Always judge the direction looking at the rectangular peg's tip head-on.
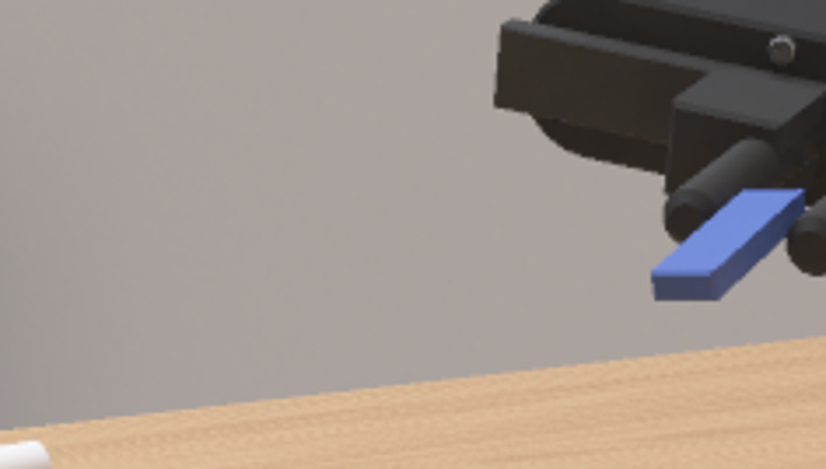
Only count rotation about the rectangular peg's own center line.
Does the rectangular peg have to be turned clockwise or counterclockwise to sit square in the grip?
Clockwise
